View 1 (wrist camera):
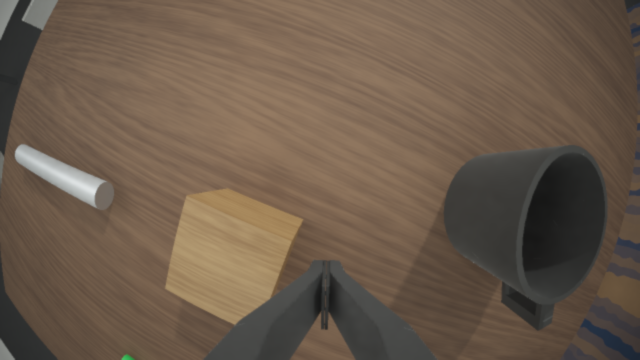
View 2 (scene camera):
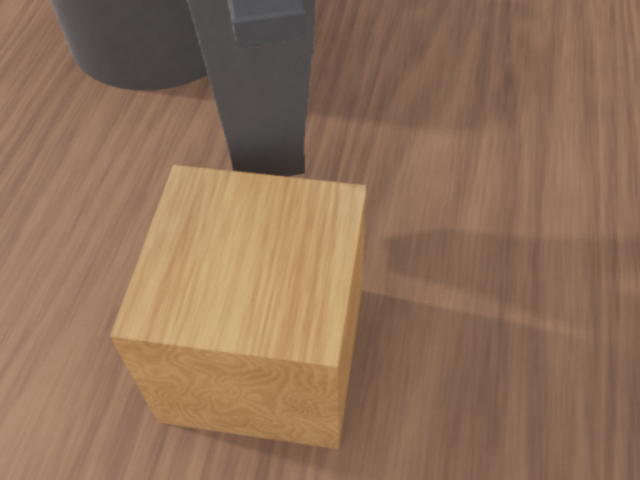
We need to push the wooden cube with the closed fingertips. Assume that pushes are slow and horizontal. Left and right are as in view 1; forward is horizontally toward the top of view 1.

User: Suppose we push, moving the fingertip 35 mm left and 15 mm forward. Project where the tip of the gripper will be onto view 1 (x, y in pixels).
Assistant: (262, 252)

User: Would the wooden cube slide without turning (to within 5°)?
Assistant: No.
